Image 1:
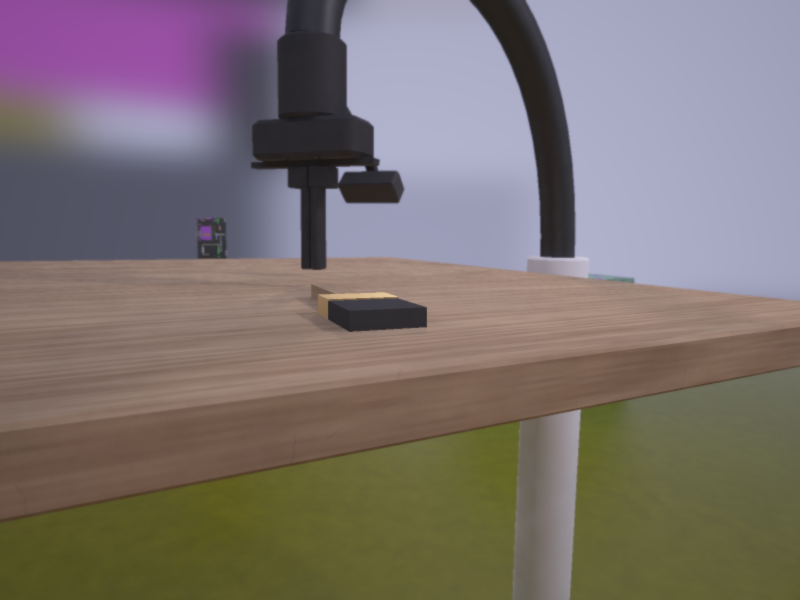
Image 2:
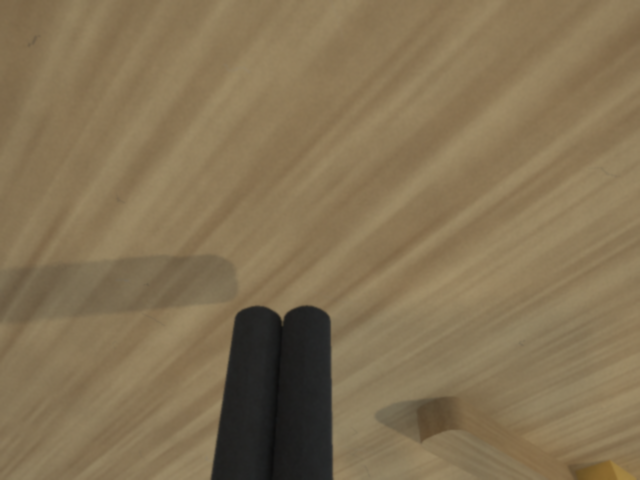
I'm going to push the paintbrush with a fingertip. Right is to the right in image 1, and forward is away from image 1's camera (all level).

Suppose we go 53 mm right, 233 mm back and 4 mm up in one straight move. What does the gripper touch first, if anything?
Nothing
